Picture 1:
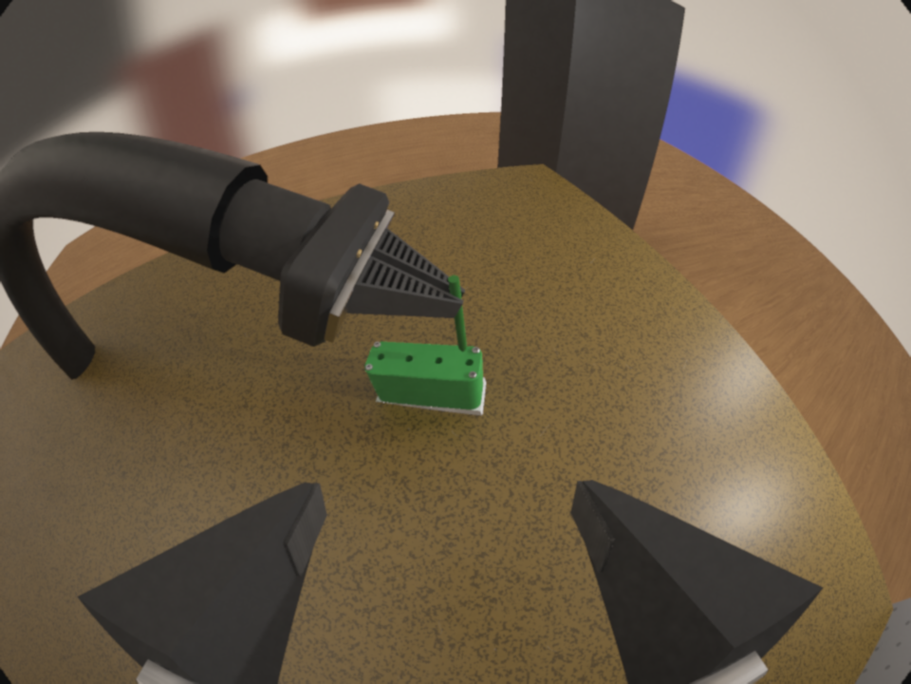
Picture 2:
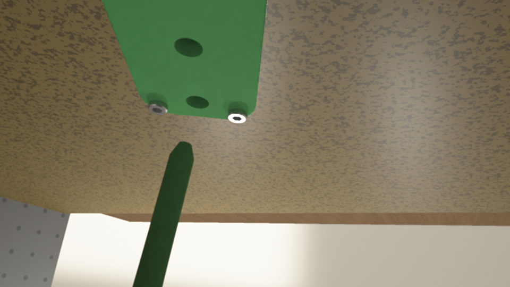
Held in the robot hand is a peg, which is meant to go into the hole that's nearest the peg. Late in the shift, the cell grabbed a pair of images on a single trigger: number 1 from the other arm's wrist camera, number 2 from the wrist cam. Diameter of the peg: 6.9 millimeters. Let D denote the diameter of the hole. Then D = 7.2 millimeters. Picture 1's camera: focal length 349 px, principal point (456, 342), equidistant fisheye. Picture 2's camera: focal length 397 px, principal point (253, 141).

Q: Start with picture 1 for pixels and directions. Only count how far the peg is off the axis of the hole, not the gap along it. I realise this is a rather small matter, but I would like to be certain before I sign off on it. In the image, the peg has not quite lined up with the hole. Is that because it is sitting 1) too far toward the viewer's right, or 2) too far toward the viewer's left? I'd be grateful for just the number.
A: 2

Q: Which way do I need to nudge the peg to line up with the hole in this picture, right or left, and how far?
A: Right, 3.8 mm

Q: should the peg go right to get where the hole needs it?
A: yes

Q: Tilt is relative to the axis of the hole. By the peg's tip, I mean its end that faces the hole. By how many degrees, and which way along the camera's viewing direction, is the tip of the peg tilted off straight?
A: 4° away from the camera

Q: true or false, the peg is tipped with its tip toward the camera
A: false

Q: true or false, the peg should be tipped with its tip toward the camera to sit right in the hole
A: true
